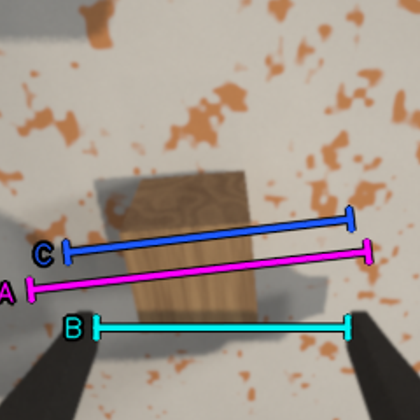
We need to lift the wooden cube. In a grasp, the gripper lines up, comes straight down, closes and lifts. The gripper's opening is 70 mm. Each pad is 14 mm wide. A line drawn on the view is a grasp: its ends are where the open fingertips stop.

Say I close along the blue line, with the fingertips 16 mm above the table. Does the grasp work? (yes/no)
yes
